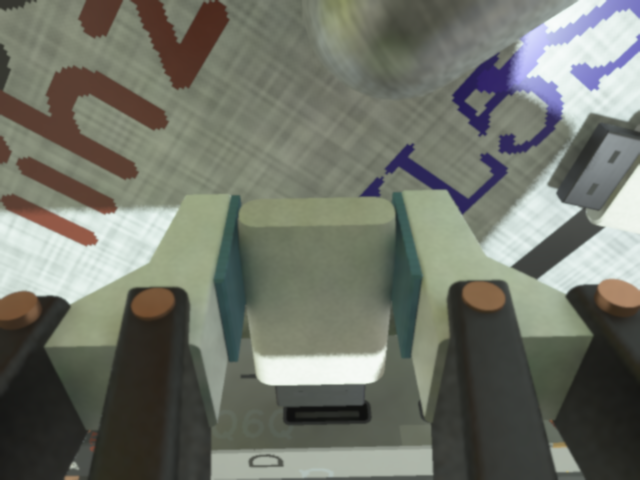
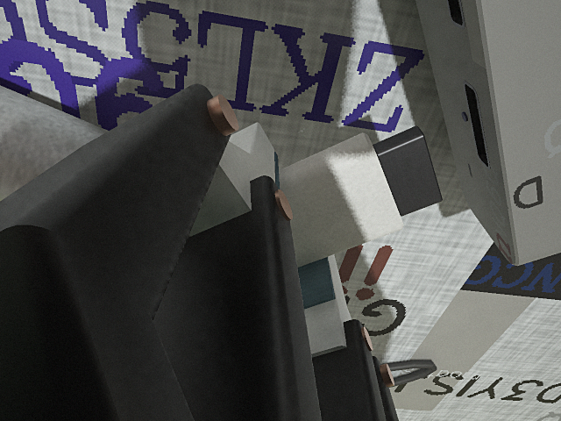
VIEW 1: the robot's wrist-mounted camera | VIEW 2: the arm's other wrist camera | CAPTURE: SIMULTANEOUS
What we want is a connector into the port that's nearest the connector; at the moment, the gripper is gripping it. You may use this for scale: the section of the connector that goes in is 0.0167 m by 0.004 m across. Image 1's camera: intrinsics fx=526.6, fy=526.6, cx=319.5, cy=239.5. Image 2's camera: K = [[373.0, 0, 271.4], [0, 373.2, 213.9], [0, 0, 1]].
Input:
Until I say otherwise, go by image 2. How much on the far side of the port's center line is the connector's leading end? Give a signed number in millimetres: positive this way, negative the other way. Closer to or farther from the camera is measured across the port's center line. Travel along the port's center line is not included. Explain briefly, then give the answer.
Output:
Image 2: tip at [430, 164], port at [477, 127]
Image 1: tip at [320, 397], port at [327, 412]
Let g be the gap along the axis, d the offset away from image 2's camera, and s the offset downward in image 2
s ≈ 3.2 mm
In image 2 it looks 9.3 mm out along the axis: 0.97 g + 0.26 d - 0.01 s = 9.3
In image 1 it looks -1.2 mm across the axis (right is positive): -0.61 d - 0.8 s = -1.2
Solving: g = 10.2 mm, d = -2.2 mm
Answer: -2.2
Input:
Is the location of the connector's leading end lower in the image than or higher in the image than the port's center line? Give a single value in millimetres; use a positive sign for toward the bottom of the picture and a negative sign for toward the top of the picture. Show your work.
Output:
Tip at [430, 164], port at [477, 127]
Gap along the axis ≈ 10.3 mm
Pushed straight in, it lands at [487, 141]
Its miss has a component of 17.2 px toward the bottom of the picture
Scale that way ≈ 5.4 px/mm
Offset = 17.2 / 5.4 = 3.2 mm
Answer: 3.2
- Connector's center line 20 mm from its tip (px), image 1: [319, 326]
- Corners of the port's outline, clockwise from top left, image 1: [286, 403], [367, 402], [369, 420], [285, 422]
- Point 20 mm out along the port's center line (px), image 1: [326, 349]
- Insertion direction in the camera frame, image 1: [0.01, 0.79, 0.62]
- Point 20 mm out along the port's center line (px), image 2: [374, 170]
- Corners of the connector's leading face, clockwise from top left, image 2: [416, 123], [424, 133], [443, 202], [436, 190]
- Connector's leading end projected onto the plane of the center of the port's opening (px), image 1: [321, 427]
